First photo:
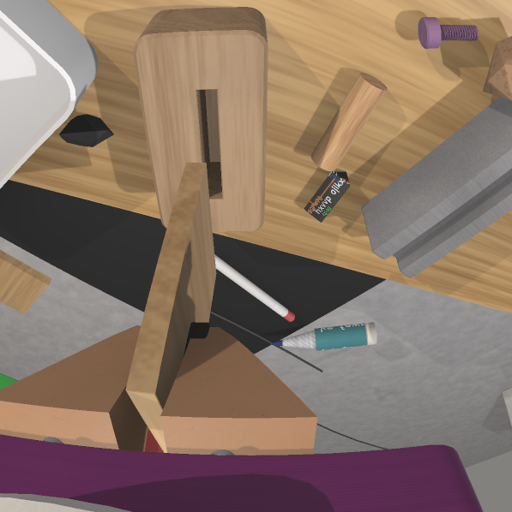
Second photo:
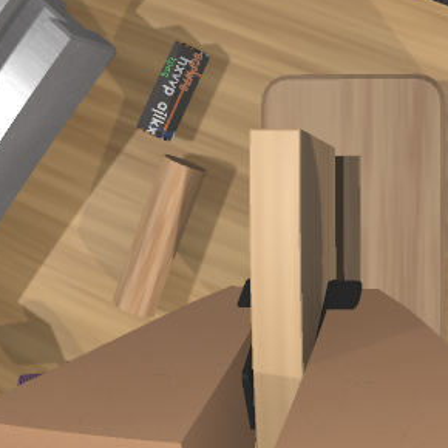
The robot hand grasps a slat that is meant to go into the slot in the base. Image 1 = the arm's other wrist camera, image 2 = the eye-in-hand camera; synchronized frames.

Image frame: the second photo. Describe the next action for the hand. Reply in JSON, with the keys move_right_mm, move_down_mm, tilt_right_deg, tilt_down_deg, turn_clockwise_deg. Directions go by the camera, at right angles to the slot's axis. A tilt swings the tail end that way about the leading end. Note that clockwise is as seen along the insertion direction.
{"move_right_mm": 0.2, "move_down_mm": 2.9, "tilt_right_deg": -4, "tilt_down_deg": 2, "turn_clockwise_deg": 0}

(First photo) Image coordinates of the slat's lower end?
[202, 224]

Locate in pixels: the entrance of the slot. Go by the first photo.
[210, 149]

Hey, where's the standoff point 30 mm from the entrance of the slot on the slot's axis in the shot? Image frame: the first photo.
[205, 191]

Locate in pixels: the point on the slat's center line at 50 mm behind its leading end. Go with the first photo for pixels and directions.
[179, 340]

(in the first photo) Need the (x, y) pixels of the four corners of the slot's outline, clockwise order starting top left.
[196, 90], [216, 90], [222, 199], [205, 199]

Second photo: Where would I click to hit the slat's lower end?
[321, 272]

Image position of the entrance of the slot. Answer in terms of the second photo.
[345, 259]

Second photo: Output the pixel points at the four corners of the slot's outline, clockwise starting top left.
[330, 156], [359, 156], [361, 358], [332, 358]

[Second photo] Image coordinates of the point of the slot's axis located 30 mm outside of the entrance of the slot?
[331, 274]

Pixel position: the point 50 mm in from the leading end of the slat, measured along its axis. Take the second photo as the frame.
[299, 309]

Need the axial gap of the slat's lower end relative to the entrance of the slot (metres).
0.0459 m

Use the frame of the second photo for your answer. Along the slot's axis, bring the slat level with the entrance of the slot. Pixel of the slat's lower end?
[344, 248]

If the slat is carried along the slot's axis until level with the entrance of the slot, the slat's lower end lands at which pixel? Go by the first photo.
[211, 154]

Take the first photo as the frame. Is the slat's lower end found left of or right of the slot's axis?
right

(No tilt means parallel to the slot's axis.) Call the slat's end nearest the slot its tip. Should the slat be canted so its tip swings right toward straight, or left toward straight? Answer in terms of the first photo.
Left

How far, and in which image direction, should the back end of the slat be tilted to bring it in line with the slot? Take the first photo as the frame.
4° to the right
